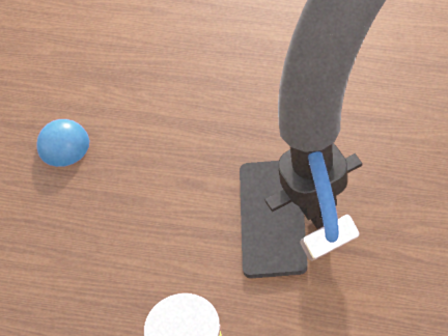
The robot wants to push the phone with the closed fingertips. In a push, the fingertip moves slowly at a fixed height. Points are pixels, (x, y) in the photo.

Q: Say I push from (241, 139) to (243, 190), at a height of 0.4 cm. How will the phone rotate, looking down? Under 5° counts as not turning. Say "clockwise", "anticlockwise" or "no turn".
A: anticlockwise

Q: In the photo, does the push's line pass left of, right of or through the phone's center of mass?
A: Left of it

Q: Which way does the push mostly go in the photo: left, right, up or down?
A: down
